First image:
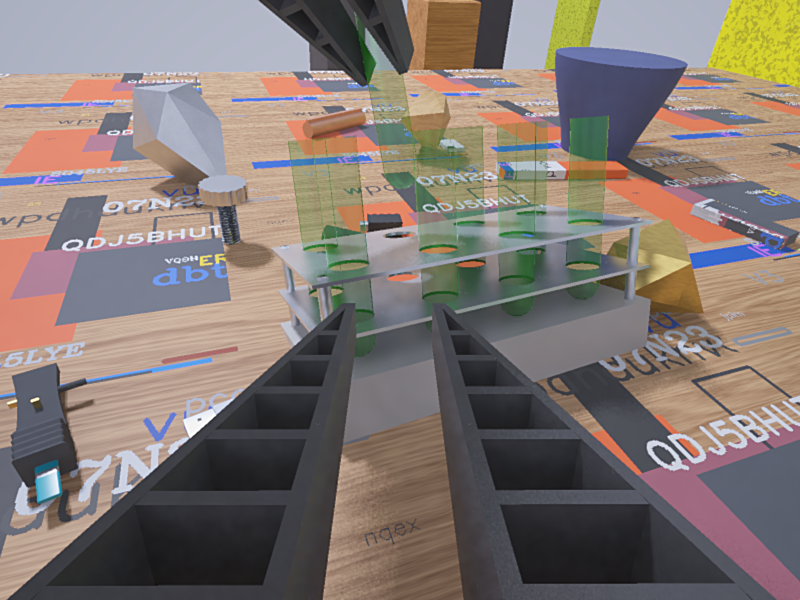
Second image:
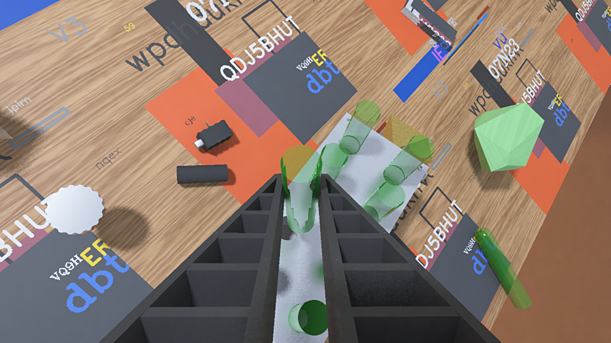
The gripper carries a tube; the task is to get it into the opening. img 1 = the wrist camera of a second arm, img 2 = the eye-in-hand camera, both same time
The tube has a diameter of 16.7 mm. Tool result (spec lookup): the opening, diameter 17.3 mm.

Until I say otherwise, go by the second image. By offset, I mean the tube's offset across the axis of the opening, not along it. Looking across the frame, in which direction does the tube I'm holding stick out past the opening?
To the right.
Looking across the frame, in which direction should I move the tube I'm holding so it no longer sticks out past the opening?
To the left.
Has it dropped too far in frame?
Yes
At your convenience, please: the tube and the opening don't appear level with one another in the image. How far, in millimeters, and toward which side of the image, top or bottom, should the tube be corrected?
Toward the top, 2.8 mm
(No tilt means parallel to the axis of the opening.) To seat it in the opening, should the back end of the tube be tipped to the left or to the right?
right
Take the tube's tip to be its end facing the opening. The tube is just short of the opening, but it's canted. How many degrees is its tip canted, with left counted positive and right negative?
-7°
